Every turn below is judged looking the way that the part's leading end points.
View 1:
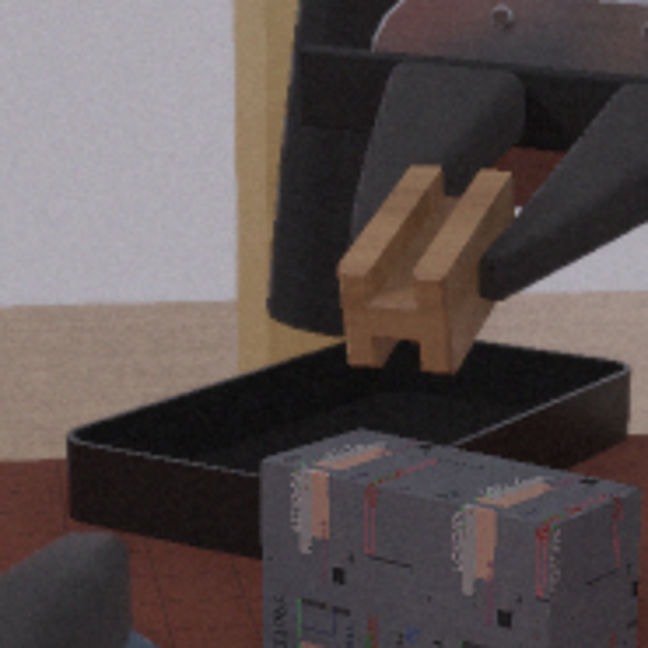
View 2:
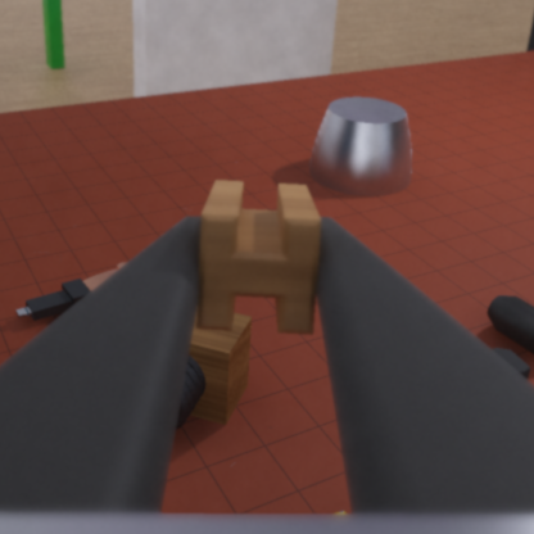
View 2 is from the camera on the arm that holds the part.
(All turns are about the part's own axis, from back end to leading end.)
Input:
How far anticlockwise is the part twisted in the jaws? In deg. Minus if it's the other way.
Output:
-3

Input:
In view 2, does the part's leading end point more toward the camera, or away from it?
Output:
Away

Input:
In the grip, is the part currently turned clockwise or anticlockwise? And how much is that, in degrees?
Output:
Clockwise, 3°
